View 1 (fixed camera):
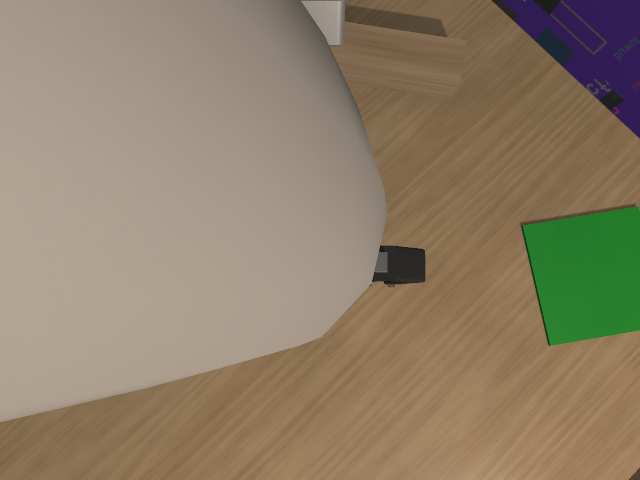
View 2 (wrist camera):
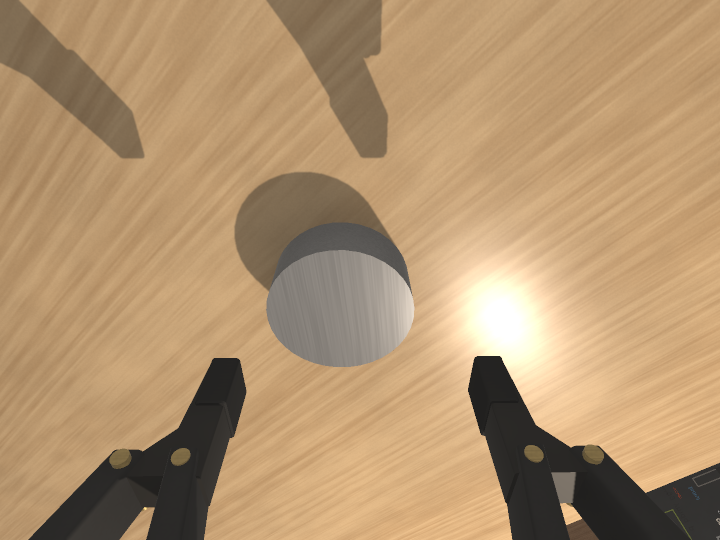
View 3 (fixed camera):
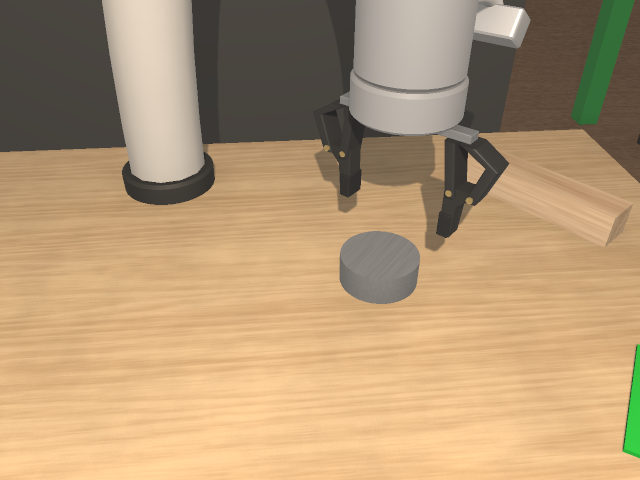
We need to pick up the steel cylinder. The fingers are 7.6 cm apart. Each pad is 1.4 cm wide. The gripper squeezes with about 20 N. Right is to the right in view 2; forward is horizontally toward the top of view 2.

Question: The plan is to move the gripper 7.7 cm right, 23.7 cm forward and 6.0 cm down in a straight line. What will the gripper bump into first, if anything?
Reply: The wooden bar
